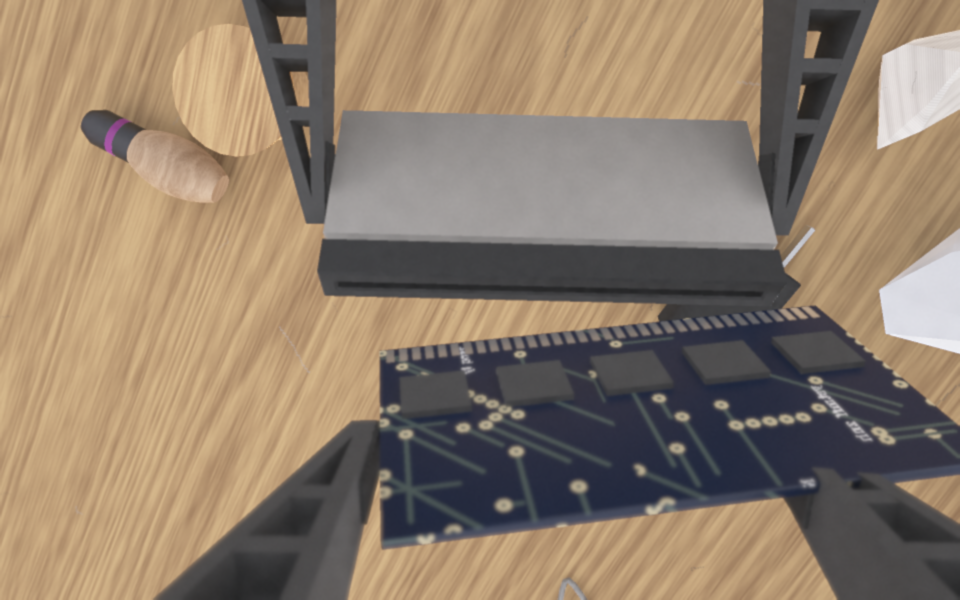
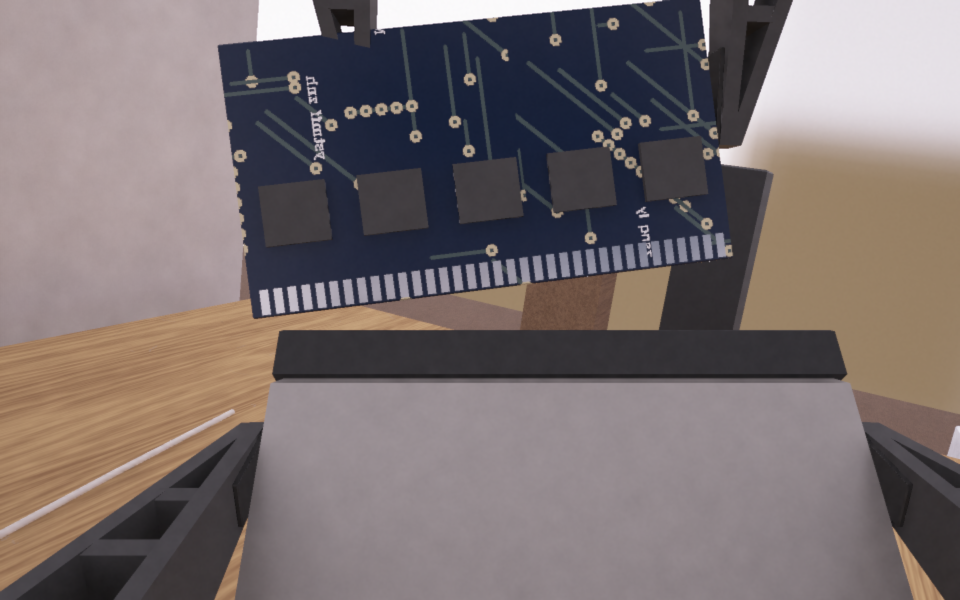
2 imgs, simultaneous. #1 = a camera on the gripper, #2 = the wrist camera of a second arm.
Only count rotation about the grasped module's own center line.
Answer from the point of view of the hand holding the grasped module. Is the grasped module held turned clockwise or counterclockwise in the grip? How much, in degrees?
2° counterclockwise
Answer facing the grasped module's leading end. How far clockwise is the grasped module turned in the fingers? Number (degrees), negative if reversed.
2
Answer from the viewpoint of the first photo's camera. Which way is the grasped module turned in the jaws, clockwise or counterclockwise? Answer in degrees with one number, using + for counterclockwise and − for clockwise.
2
